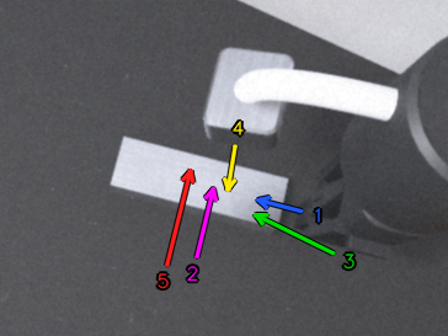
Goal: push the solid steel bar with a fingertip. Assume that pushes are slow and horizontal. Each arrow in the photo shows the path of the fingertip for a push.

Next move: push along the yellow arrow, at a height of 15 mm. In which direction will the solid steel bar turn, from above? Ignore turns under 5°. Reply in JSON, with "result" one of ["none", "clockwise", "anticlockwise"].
{"result": "clockwise"}

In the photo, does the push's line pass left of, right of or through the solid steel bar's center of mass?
Right of it

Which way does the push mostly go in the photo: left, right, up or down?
down
